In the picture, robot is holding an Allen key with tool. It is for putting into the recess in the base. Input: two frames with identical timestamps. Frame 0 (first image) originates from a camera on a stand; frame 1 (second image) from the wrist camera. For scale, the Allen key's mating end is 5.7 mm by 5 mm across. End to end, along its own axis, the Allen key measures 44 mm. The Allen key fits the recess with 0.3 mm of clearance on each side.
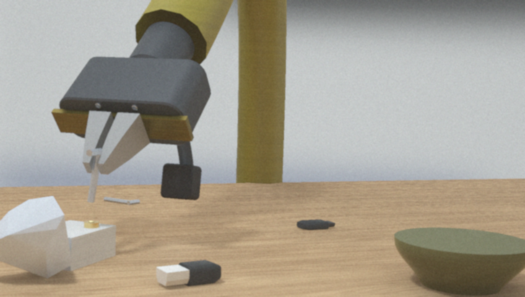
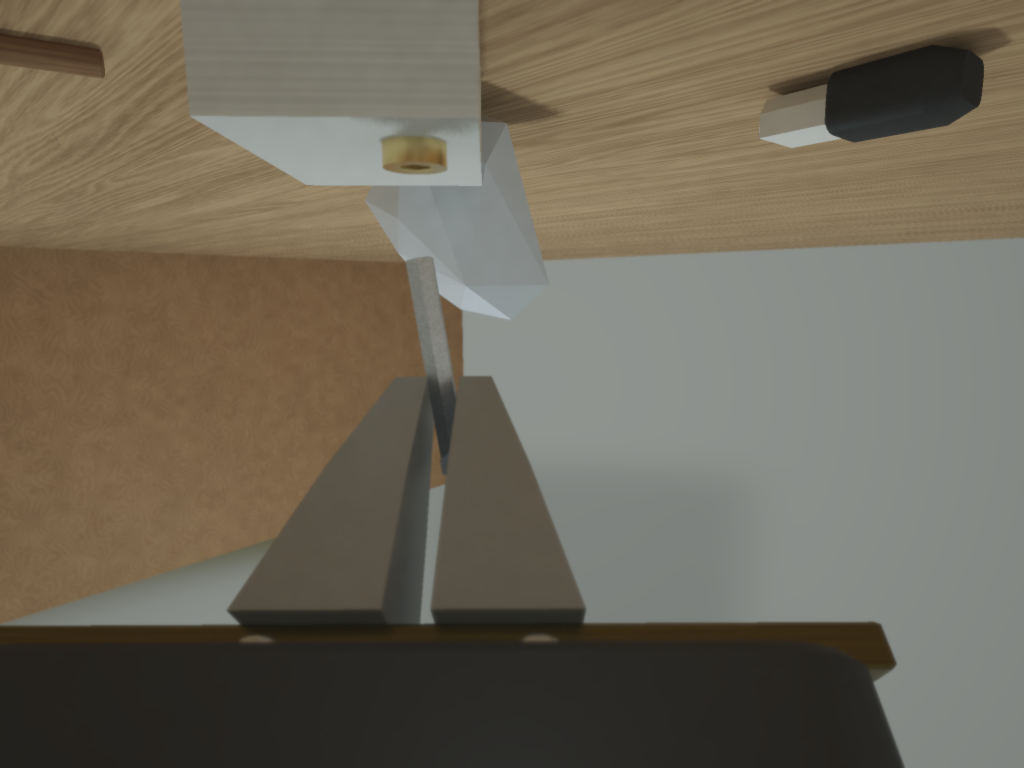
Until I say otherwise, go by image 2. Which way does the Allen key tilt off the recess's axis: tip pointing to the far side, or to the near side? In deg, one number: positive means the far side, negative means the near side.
1.5
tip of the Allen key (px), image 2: (419, 258)
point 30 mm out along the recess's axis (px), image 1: (92, 184)
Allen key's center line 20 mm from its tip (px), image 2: (437, 359)
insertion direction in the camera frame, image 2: [0.00, -0.99, -0.15]
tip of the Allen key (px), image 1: (90, 202)
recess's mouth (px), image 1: (91, 221)
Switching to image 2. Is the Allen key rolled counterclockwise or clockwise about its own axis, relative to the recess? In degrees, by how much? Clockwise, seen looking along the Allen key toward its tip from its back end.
counterclockwise, 3.1°
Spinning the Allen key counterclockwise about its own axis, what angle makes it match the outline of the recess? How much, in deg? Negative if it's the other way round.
-3.1
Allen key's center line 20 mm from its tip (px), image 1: (94, 177)
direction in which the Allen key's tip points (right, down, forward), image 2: [-0.15, -0.98, -0.15]
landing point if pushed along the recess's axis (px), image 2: (416, 170)
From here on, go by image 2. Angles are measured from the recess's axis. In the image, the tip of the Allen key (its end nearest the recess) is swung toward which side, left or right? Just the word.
left
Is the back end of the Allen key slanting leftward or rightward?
It slants rightward.
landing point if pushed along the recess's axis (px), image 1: (90, 222)
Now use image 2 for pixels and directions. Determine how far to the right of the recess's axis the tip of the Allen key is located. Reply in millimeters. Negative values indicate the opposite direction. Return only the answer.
0.3
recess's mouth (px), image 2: (415, 168)
